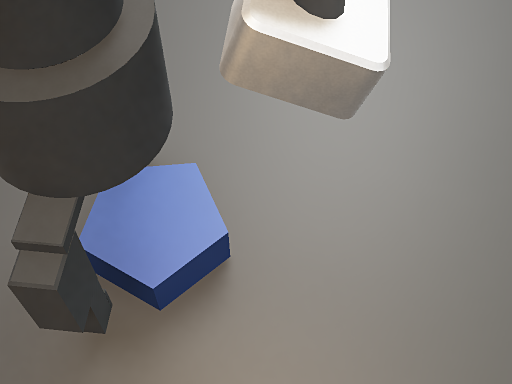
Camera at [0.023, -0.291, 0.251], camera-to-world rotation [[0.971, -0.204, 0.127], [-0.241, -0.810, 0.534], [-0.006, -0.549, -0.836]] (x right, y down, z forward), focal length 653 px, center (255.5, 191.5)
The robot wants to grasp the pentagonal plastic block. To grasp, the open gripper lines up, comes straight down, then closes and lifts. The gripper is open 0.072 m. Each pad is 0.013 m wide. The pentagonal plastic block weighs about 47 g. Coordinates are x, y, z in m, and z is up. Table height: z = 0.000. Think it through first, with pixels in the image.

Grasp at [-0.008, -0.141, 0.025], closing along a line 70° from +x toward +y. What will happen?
Open fingertips: [70, 295] and [114, 143]
Their height above the table: 0.025 m
Way in: clear.
Between the pads: nothing. They close 0.004 m short of it.
Answer: The fingers miss it, and close on air.
